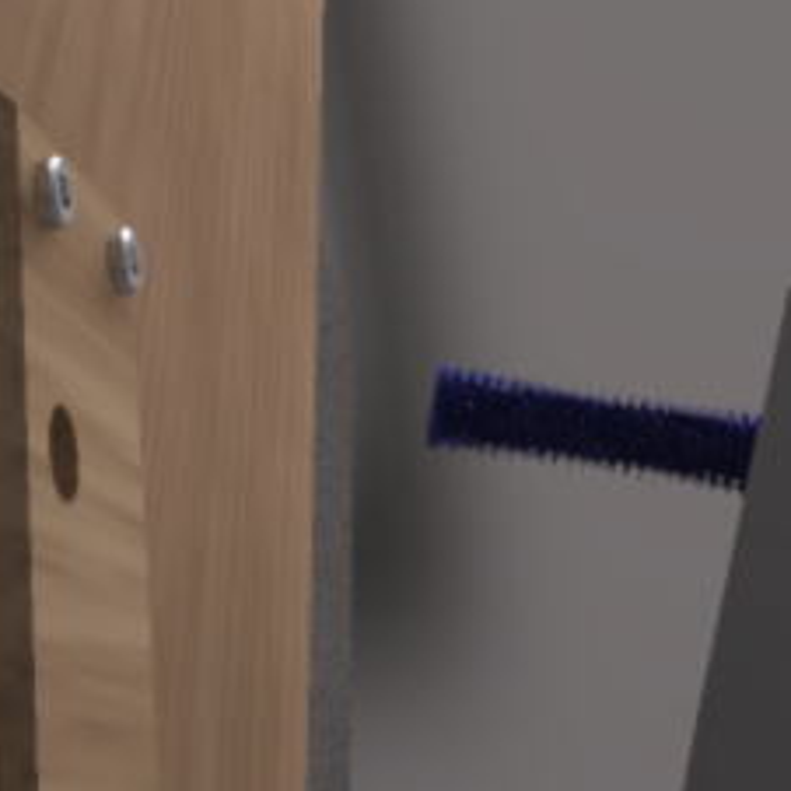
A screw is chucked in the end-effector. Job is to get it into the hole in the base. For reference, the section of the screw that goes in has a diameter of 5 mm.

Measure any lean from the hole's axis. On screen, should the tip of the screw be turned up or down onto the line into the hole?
down
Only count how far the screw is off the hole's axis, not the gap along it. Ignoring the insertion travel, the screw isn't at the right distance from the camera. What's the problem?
It's too far from the camera.
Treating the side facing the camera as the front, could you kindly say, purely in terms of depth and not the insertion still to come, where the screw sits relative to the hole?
Behind it
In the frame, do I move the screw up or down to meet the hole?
up
